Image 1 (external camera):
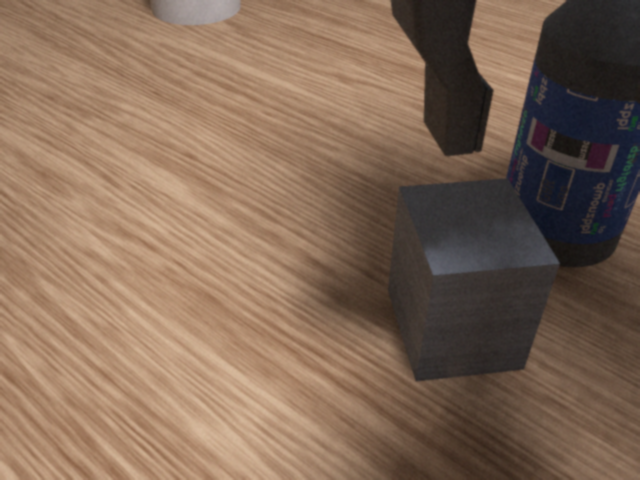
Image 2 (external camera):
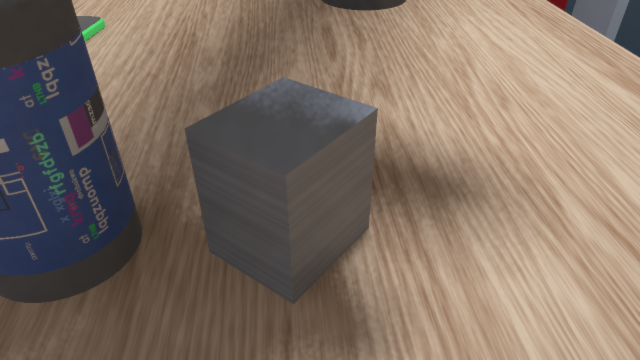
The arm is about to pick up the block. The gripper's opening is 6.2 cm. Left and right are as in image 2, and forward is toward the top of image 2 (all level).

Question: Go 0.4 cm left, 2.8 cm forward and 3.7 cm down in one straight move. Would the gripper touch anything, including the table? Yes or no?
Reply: No
